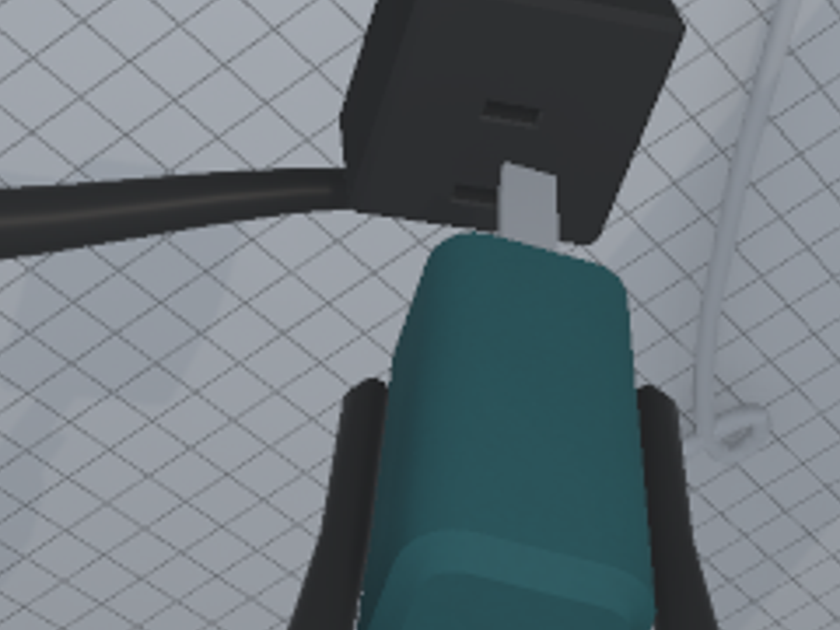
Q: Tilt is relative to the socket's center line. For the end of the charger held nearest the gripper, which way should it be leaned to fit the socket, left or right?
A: right
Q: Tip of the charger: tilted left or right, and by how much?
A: Right by 10°
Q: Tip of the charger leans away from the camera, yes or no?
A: Yes
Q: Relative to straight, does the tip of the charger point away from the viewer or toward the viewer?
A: away
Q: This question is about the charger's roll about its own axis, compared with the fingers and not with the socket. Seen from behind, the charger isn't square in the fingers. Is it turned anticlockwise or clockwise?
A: clockwise
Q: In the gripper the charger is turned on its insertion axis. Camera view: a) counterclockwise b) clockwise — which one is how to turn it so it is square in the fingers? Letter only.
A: a
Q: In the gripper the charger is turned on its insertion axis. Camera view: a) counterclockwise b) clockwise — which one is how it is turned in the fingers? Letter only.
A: b
